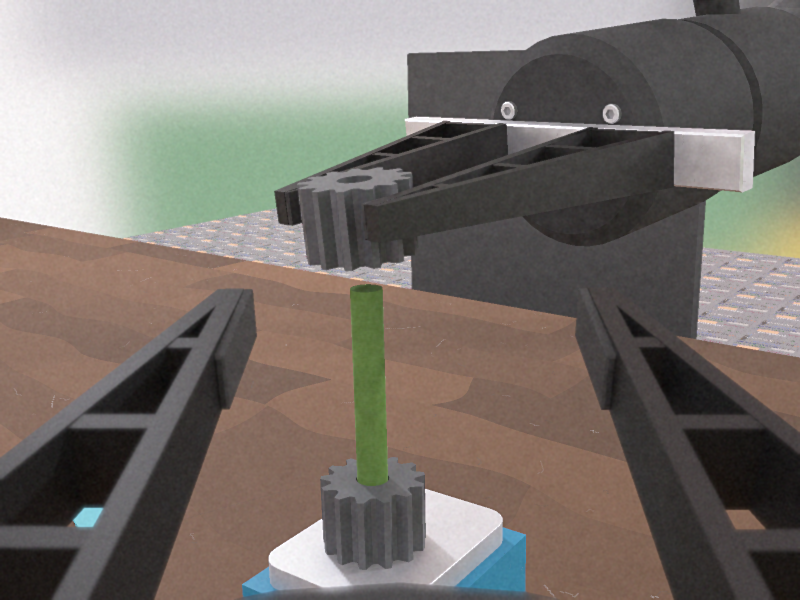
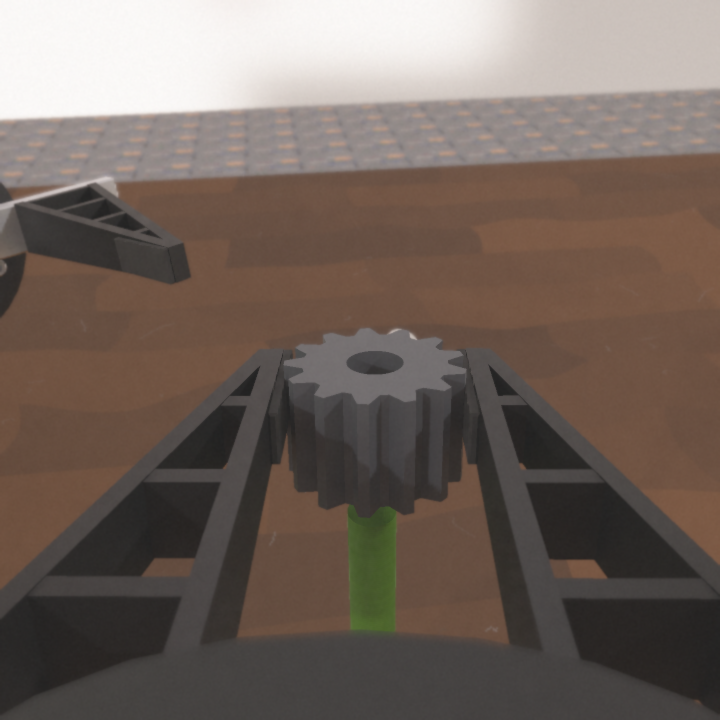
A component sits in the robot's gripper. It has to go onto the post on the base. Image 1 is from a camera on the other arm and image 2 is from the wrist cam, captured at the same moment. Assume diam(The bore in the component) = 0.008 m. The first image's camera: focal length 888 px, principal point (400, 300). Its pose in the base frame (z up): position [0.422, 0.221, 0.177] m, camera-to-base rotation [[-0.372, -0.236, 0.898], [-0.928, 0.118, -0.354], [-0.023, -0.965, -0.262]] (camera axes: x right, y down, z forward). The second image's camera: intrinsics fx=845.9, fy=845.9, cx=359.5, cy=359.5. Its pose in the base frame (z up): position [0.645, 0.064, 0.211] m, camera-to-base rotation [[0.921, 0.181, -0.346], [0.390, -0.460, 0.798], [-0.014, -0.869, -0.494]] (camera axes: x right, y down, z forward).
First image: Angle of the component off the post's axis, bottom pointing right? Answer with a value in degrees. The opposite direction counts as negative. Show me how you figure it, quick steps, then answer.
Bottom at (362, 254)
10 mm back along its center line: (358, 210)
If it were straight, that would be at (361, 210)
The difference has a component of 3.1 px left
At about 4.51 px/mm, that's 3.1 / 4.51 = 0.7 mm
Its top leans asin(0.7 / 10) = 4° that way, so its bottom points right
So: 4
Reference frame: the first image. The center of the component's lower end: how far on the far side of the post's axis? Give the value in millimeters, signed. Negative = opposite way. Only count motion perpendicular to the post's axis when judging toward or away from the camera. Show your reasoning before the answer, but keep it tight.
The first image: bottom at (362, 254), post at (366, 288)
The second image: bottom at (375, 467), post at (371, 510)
Let g be the gap along the axis, d the offset away from the first image's camera, and s the offset to the right in the first image
s ≈ -0.6 mm
In the first image it looks 7.7 mm out along the axis: 0.97 g + 0.25 d = 7.7
In the second image it looks 0.6 mm across the axis (right is positive): 0.75 d - 0.67 s = 0.6
Solving: g = 7.9 mm, d = 0.3 mm
So: 0.3
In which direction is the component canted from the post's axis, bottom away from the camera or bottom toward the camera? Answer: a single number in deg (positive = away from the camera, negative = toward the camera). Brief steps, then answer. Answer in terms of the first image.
If it were straight, the component would be seen about 78° from end-on
It's seen about 74° from end-on
Its top leans 78 - 74 = 4° toward the camera, so its bottom points away from the camera
So: 4
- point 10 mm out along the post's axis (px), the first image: (364, 245)
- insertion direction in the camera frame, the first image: [0.02, 0.96, 0.26]
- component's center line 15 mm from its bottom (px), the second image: (375, 375)
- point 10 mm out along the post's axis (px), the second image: (371, 457)
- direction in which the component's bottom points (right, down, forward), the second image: [0.01, 0.91, 0.41]
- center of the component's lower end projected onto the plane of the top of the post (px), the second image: (375, 509)
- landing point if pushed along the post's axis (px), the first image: (363, 288)
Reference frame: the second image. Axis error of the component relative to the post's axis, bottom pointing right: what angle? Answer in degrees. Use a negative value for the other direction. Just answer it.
0
